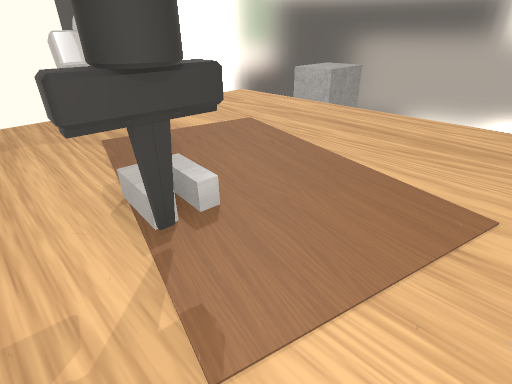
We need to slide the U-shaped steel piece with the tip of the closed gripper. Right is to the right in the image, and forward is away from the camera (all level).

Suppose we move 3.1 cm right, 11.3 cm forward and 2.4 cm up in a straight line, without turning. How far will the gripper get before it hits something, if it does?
About 4.7 cm
